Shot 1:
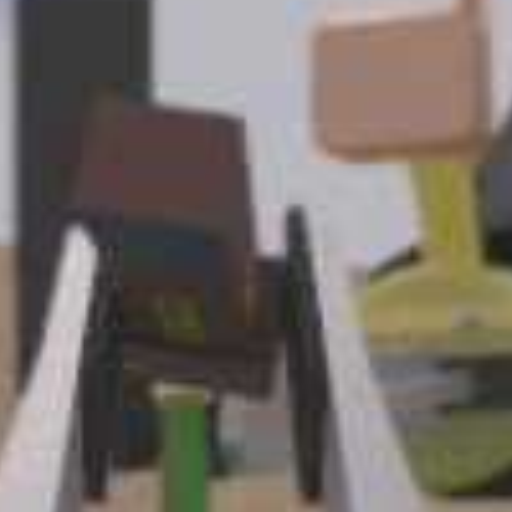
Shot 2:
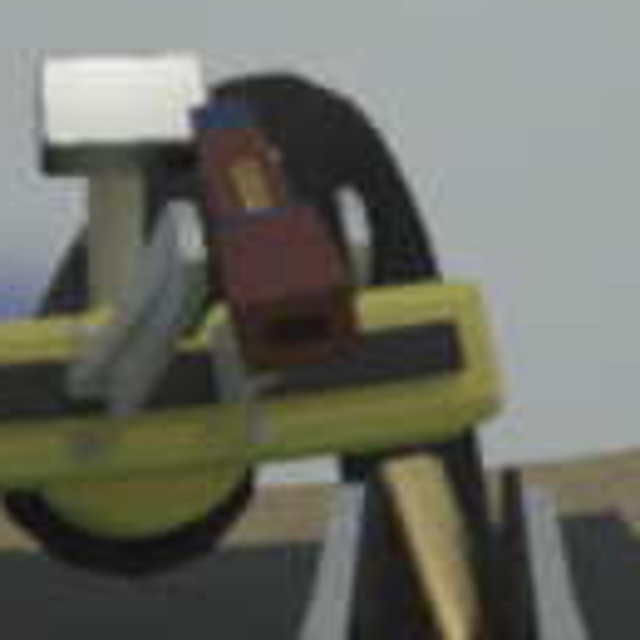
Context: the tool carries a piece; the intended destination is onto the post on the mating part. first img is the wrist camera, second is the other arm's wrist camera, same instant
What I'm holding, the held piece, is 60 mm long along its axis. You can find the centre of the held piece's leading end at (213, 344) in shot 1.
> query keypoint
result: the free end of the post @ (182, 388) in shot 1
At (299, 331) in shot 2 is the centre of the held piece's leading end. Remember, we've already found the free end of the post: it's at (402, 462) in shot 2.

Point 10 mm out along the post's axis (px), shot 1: (181, 345)
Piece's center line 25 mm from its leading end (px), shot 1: (196, 289)
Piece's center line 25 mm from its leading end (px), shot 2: (260, 230)
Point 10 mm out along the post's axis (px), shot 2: (374, 382)
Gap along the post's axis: 23.8 mm
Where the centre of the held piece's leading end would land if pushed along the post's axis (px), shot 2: (355, 508)
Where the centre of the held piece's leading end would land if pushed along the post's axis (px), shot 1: (212, 450)
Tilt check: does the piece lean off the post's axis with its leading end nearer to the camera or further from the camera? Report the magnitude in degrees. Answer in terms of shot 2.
21.9° nearer
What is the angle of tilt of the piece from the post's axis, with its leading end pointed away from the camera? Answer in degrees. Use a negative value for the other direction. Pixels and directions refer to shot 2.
-21.9
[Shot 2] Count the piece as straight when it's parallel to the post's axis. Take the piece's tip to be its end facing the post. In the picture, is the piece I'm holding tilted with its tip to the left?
No
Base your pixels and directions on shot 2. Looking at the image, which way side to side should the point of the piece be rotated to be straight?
Left
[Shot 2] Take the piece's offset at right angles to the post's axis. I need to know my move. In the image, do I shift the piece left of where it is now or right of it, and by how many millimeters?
Right of it, 6.1 mm
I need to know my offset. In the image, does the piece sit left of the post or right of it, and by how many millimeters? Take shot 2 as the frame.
Left of it, 6.1 mm
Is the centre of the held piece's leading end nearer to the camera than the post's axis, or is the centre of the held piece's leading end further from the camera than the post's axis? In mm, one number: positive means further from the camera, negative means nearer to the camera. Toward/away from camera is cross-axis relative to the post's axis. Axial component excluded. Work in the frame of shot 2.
+7.3
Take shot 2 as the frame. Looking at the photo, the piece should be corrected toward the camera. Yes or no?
Yes
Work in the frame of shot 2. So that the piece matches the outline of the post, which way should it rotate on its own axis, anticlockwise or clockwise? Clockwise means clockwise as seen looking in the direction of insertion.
Anticlockwise
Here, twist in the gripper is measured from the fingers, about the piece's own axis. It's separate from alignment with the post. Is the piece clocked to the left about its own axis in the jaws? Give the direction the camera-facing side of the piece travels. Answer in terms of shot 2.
Yes
